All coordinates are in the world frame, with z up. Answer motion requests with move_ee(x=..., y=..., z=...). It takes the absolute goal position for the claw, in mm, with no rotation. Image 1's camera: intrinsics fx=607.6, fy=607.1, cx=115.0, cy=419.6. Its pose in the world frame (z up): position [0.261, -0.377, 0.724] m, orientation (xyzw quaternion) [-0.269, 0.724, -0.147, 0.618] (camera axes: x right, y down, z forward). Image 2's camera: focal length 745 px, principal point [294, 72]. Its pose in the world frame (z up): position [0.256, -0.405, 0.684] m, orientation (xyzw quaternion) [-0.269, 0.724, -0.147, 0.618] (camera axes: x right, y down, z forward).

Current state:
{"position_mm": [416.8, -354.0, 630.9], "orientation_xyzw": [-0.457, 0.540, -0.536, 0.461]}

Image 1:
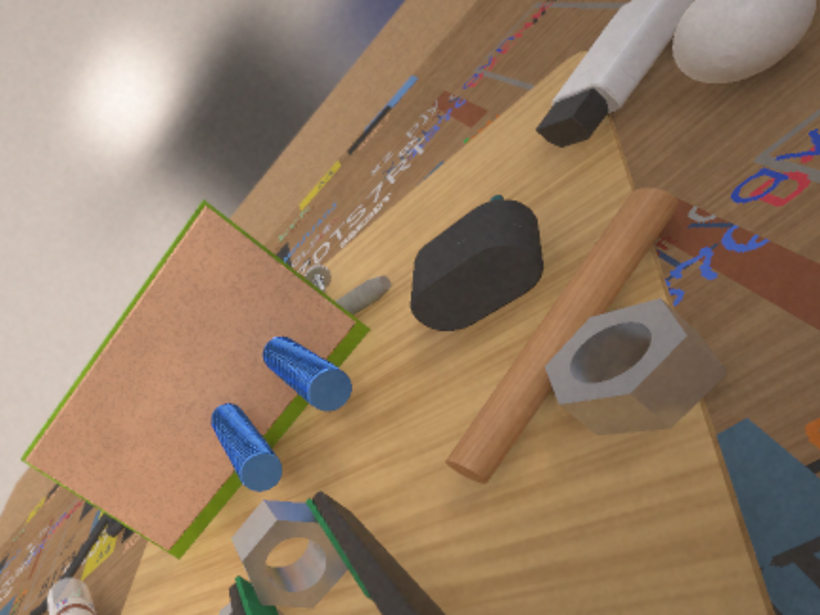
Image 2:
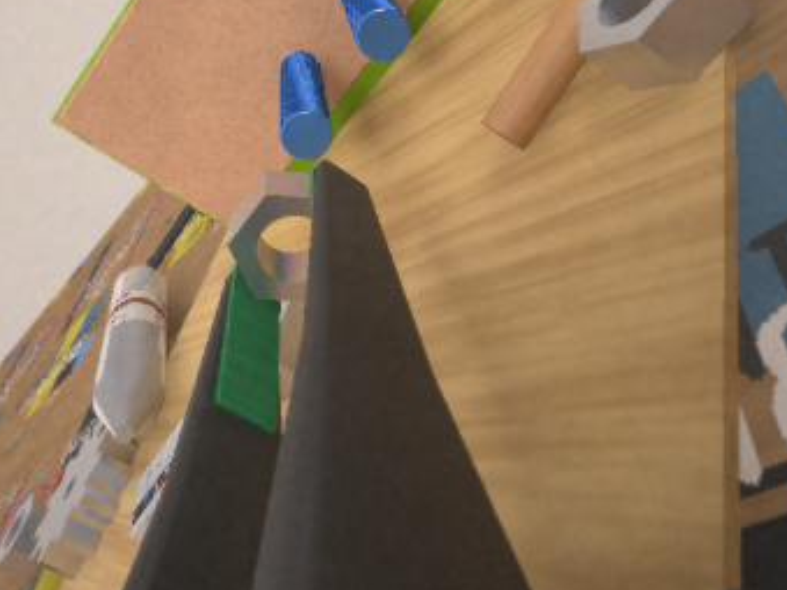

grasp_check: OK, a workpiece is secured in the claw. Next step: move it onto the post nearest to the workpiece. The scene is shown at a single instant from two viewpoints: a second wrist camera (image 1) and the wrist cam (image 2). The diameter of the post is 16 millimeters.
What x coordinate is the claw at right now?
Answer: 416.8 mm
